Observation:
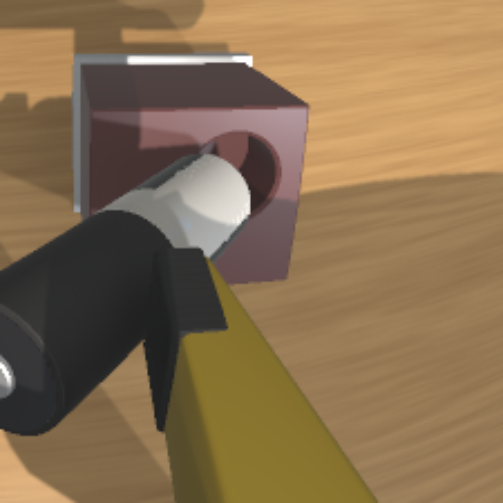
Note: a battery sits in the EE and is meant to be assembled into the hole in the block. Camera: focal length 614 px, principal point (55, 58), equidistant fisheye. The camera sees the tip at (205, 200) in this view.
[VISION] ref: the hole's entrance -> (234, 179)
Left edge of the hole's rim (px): (189, 180)
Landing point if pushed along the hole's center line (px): (195, 183)
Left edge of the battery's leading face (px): (161, 191)
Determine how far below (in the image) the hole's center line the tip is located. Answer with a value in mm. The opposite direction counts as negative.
1
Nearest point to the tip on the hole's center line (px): (245, 195)
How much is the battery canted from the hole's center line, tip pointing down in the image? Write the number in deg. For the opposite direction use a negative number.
2
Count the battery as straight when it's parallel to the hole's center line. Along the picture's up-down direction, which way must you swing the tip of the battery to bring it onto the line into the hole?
Upward
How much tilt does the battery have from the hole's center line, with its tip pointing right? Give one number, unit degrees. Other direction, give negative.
35
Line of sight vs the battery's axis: 29 degrees
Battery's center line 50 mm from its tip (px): (79, 304)
